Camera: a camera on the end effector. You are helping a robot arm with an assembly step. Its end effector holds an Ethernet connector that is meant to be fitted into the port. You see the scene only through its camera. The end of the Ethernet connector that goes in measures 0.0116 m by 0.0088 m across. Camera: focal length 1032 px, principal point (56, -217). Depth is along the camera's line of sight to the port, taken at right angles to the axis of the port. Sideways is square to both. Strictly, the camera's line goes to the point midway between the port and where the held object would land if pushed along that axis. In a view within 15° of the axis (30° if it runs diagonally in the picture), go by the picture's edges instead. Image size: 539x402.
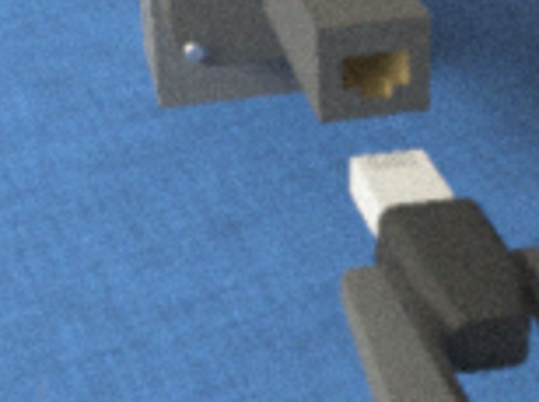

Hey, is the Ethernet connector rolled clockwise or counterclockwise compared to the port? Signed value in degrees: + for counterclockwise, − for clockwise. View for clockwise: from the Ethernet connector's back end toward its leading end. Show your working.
Across its leading end, its midline runs from (351, 173) to (420, 165)
Matched to the port, that would run from (351, 174) to (420, 164)
So it's rolled about 2° clockwise
Final answer: -2

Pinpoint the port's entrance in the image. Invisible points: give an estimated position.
(374, 70)

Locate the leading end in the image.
(385, 169)

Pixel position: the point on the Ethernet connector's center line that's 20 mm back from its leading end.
(440, 259)

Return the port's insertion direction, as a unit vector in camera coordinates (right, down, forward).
[-0.05, -0.29, 0.95]

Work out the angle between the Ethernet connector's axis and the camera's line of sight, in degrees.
43

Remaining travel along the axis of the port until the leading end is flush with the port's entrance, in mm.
24.3 mm

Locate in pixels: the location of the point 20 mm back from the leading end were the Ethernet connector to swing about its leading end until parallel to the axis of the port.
(434, 260)

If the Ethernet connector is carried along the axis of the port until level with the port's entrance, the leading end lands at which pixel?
(339, 84)
